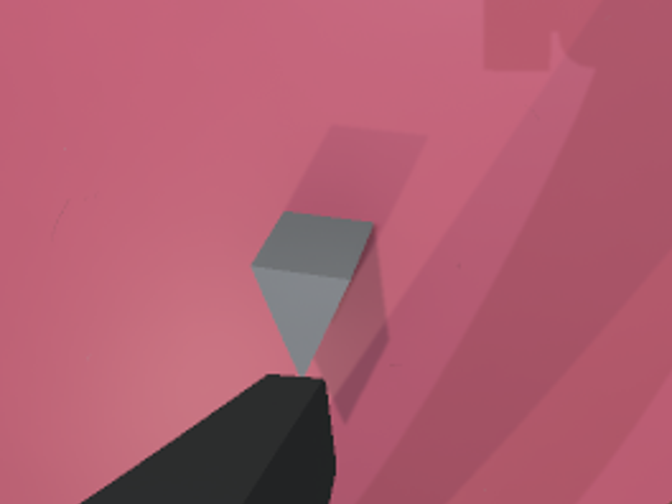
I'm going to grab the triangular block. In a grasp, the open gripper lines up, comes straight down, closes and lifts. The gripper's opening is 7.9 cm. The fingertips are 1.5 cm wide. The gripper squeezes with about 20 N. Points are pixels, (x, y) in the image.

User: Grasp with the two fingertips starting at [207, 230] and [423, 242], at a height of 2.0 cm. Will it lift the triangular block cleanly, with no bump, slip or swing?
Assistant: Yes.
